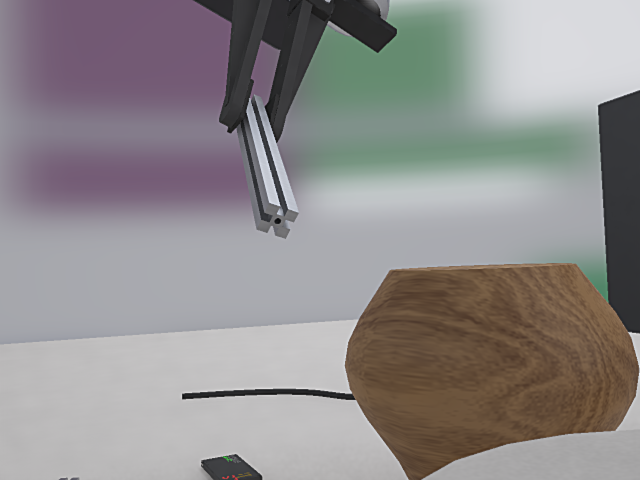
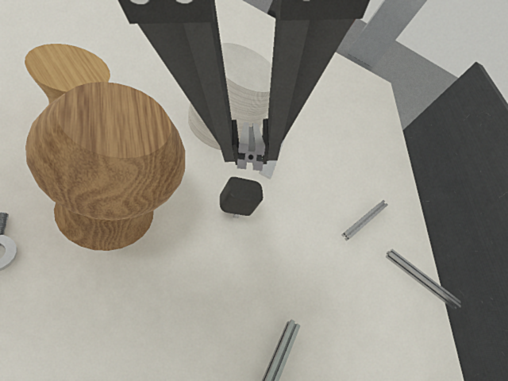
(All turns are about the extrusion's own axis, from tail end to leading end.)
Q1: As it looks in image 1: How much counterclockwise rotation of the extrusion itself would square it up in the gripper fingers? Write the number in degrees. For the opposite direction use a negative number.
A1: -8
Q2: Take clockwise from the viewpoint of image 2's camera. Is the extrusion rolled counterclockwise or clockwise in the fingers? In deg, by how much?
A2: clockwise, 8°
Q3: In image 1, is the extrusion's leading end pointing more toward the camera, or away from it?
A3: toward
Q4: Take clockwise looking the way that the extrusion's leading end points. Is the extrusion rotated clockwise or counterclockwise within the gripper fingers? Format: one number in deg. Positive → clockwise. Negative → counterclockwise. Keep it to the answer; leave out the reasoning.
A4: 8
